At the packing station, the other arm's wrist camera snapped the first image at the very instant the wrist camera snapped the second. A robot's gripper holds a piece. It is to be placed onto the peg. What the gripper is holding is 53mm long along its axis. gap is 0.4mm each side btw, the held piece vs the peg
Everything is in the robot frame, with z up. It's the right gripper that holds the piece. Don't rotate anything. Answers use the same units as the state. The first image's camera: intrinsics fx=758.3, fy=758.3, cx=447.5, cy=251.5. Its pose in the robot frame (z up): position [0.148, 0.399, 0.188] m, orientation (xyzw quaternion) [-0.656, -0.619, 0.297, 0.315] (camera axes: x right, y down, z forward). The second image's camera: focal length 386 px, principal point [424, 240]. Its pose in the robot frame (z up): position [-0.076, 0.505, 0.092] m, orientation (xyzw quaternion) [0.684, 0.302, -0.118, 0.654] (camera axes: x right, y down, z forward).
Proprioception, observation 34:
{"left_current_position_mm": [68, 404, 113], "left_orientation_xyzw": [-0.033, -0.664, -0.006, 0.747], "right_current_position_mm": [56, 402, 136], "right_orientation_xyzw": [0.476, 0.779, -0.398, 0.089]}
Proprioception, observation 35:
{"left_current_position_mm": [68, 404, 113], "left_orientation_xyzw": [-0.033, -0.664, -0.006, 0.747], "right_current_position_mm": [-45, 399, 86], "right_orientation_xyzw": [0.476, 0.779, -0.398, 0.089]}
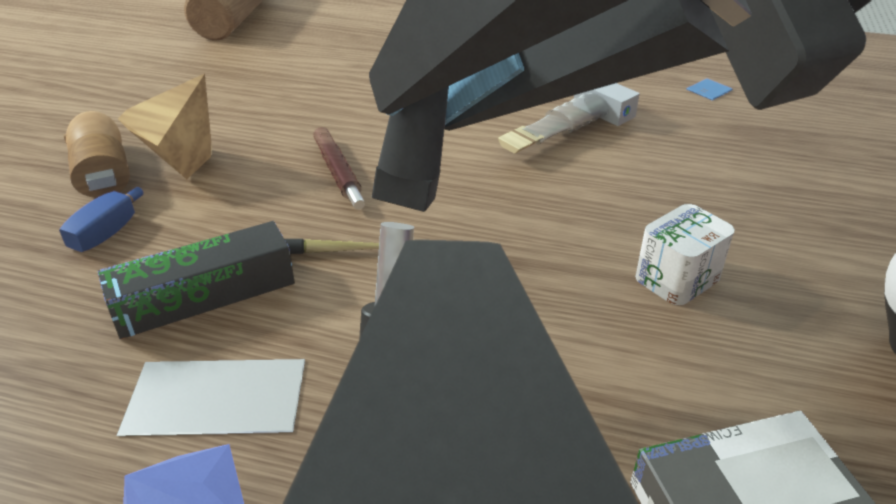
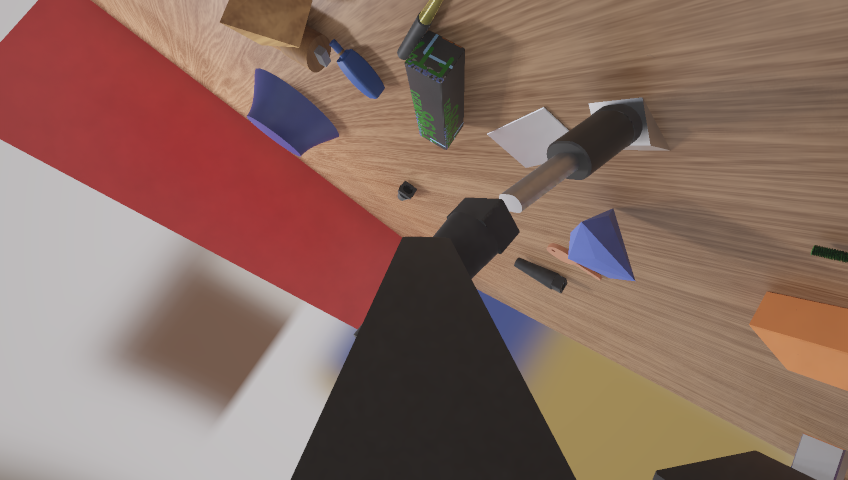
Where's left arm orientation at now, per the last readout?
[-0.033, -0.664, -0.006, 0.747]
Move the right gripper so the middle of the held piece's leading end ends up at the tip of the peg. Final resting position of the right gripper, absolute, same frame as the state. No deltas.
[-41, 397, 79]
